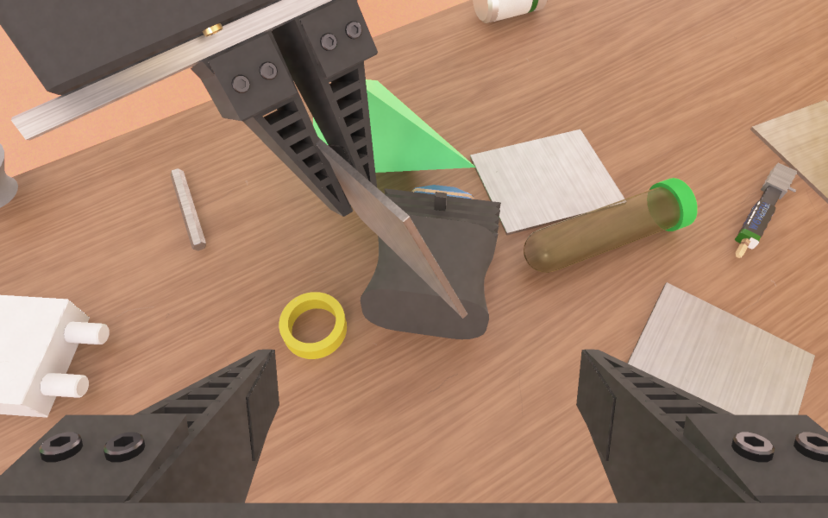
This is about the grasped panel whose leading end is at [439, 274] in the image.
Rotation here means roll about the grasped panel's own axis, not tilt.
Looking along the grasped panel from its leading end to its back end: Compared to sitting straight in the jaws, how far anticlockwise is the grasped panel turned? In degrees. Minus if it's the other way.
13

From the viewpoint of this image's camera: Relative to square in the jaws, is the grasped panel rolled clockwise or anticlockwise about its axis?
Anticlockwise
